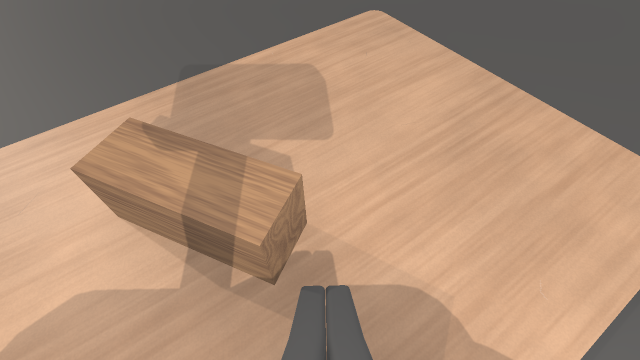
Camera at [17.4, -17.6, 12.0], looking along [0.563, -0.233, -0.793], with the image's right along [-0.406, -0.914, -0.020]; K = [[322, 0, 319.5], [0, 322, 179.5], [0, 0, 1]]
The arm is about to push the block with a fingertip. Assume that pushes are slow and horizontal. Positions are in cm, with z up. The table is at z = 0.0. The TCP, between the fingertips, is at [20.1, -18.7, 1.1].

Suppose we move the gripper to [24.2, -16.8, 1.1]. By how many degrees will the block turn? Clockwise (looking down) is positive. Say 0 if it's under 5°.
0
